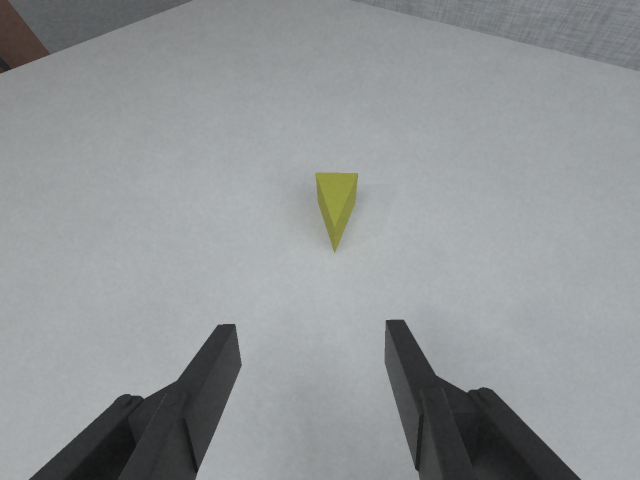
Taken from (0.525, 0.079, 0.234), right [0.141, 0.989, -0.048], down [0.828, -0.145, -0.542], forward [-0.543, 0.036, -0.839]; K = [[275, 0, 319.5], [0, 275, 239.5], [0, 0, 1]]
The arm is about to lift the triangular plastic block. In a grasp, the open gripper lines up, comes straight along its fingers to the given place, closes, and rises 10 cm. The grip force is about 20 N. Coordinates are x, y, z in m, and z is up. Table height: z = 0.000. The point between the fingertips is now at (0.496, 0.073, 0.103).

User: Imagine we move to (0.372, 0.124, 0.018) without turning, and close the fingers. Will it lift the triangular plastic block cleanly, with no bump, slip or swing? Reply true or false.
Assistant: true
